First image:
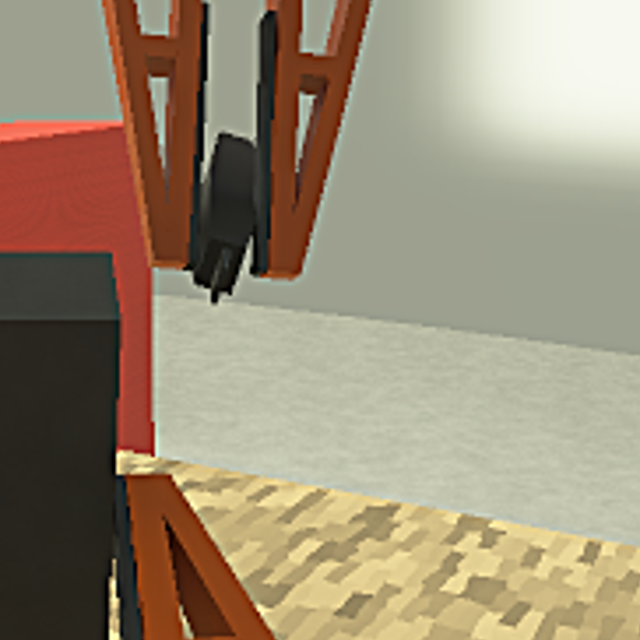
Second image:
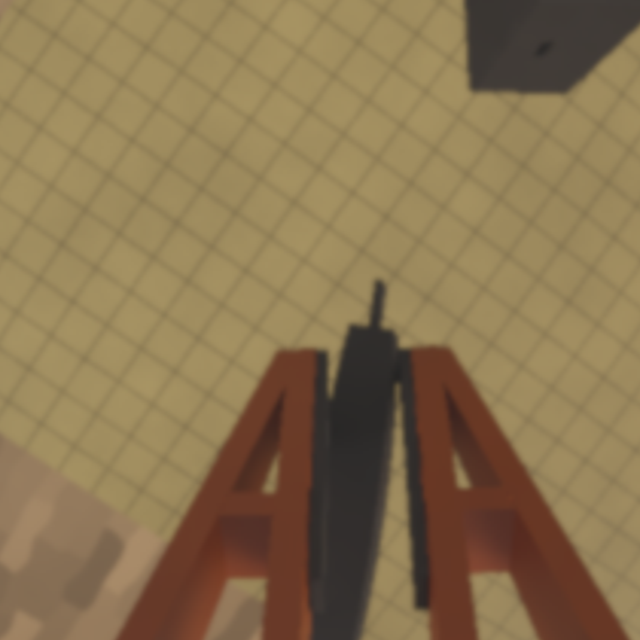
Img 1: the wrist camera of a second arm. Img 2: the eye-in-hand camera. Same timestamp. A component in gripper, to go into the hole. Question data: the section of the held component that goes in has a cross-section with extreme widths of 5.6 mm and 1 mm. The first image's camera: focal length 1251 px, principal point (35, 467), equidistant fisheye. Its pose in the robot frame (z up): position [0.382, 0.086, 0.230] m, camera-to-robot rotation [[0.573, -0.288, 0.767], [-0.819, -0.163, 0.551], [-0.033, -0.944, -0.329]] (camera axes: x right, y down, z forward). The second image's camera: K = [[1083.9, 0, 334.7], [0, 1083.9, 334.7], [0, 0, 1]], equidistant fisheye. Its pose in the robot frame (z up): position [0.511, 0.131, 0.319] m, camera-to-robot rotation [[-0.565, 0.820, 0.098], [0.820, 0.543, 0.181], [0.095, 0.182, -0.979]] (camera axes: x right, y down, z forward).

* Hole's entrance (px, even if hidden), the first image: (53, 411)
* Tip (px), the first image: (219, 286)
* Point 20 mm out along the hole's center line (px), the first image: (51, 327)
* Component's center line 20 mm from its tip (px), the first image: (224, 218)
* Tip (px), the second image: (381, 283)
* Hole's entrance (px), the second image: (544, 49)
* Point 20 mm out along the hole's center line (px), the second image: (553, 215)
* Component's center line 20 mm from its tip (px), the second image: (356, 463)
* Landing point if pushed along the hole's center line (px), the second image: (374, 42)
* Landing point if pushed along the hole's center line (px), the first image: (254, 395)
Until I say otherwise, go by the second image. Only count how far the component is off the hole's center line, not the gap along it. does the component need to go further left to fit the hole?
no
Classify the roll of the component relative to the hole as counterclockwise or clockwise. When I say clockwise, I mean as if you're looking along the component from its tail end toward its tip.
Counterclockwise
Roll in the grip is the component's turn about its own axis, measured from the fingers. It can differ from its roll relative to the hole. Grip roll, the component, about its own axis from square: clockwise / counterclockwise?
Counterclockwise
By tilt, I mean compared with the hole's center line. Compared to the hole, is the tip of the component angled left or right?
Right.
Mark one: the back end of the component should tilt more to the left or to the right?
right
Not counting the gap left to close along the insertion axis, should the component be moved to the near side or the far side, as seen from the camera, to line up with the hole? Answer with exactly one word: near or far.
far
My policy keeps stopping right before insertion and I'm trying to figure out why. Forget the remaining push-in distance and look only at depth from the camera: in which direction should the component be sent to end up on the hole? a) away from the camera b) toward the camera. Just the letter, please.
a
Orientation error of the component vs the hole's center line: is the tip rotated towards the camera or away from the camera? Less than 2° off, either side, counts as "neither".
Away
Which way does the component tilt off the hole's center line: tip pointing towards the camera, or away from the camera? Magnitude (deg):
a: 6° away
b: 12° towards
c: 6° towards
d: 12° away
a
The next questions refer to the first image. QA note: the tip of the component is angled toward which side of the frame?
Left
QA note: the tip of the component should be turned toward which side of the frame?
Right
